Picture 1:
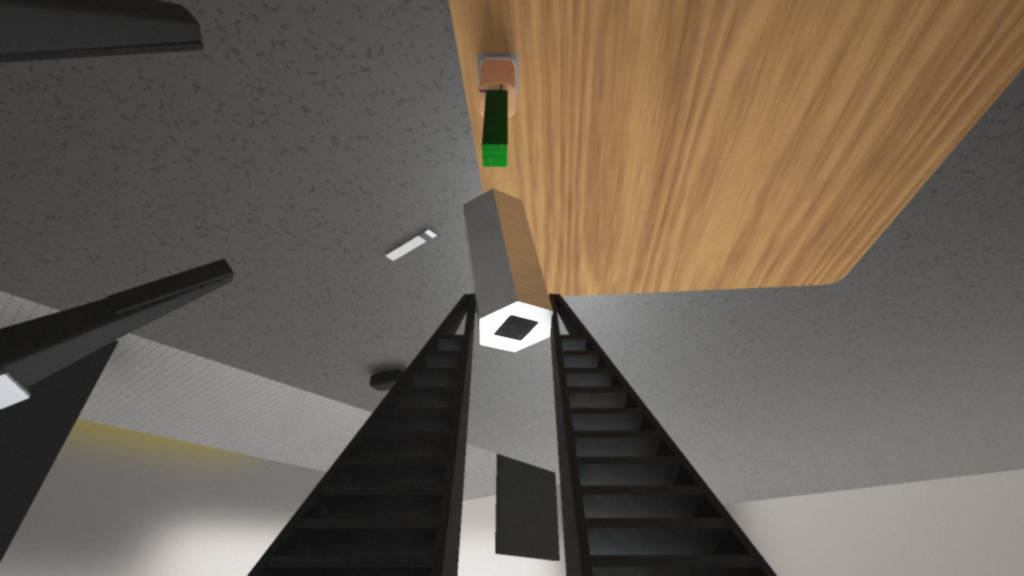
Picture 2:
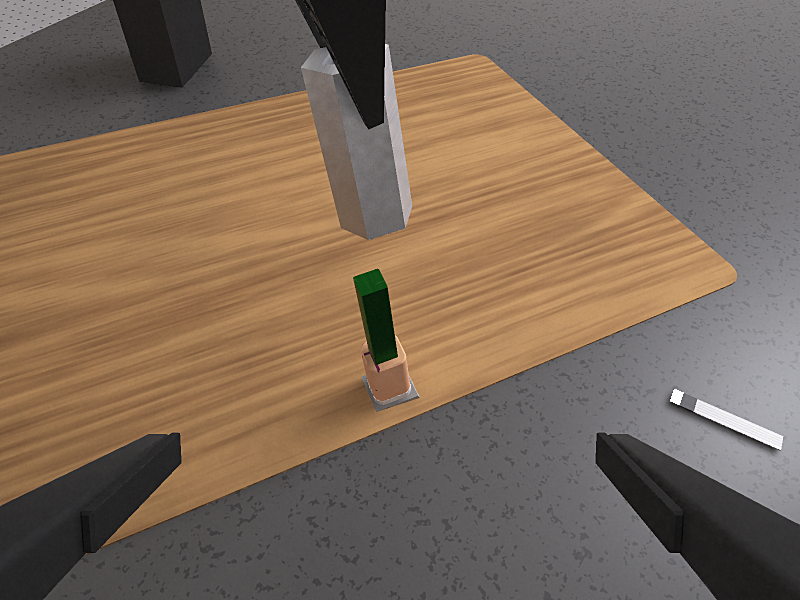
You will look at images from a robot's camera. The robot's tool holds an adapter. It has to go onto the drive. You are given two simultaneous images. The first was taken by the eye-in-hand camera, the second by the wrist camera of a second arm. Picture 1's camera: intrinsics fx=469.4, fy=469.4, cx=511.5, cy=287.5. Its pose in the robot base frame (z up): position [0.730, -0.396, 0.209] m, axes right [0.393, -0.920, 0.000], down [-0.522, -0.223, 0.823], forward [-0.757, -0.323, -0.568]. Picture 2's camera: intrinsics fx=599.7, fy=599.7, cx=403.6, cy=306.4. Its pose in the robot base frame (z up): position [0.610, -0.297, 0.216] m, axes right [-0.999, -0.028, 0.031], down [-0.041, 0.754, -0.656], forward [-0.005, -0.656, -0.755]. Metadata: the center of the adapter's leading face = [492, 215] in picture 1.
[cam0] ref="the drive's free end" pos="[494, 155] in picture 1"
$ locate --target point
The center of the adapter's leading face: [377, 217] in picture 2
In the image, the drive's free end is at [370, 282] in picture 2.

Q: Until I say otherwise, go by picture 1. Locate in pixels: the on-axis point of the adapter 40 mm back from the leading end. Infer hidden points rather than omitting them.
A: [511, 303]

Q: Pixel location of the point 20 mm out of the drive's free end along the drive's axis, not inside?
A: [493, 188]

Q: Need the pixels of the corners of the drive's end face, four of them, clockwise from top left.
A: [481, 144], [507, 144], [507, 166], [482, 166]

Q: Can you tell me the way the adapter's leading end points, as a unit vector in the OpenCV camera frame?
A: [-0.16, -0.74, 0.65]

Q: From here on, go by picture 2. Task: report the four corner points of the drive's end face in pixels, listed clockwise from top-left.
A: [352, 277], [378, 268], [388, 287], [361, 296]

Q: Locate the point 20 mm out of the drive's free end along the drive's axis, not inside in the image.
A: [362, 240]

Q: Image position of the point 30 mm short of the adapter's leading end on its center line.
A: [359, 126]

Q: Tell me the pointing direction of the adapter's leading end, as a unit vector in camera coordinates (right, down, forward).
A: [0.13, 0.73, 0.67]

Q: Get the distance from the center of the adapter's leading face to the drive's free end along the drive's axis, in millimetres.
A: 27.3 mm

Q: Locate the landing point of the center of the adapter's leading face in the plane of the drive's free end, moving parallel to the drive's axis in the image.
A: [386, 277]

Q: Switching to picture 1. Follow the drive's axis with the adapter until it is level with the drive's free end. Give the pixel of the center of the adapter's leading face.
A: [494, 168]

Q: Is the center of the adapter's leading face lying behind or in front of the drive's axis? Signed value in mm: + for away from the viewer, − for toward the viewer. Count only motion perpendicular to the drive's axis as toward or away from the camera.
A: +5.7

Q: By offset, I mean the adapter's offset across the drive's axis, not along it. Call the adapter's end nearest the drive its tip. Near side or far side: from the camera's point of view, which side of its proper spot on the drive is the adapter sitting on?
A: Far side

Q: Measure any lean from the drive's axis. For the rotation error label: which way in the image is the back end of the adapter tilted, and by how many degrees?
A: Right, 9°

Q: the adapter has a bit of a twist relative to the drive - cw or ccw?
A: cw

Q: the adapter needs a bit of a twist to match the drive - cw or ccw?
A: ccw
